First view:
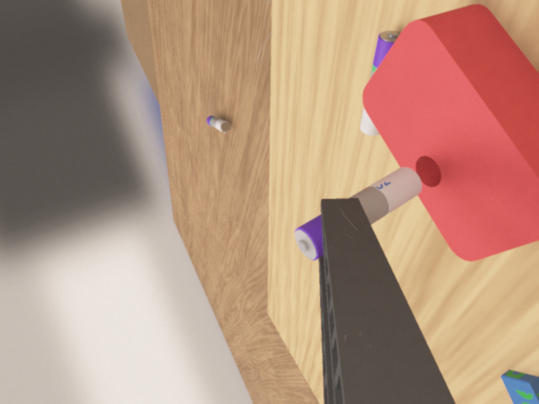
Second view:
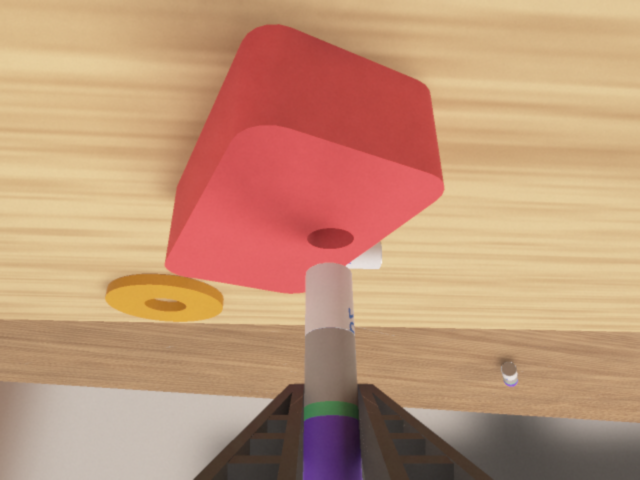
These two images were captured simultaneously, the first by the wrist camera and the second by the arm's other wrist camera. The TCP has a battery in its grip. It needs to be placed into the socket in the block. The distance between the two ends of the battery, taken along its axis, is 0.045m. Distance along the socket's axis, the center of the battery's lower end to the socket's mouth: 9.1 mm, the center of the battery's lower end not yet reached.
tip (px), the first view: [409, 181]
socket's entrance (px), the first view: [427, 171]
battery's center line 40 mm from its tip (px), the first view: [315, 238]
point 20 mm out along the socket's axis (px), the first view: [381, 192]
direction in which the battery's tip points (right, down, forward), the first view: [0.81, -0.43, 0.40]
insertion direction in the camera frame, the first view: [0.88, -0.35, 0.32]
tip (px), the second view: [328, 273]
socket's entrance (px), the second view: [330, 239]
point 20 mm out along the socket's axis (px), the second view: [331, 320]
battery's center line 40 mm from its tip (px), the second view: [332, 466]
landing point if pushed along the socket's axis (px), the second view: [328, 237]
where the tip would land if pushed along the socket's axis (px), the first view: [430, 171]
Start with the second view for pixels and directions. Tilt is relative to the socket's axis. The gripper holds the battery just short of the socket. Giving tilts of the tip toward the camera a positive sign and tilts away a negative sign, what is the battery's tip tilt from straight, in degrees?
-7°
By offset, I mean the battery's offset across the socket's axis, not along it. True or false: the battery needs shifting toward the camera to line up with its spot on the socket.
False
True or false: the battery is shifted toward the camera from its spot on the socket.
True
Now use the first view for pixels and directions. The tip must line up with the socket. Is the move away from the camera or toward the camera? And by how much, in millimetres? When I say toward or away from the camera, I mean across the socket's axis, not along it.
away, 1.0 mm
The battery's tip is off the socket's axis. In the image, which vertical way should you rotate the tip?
Down
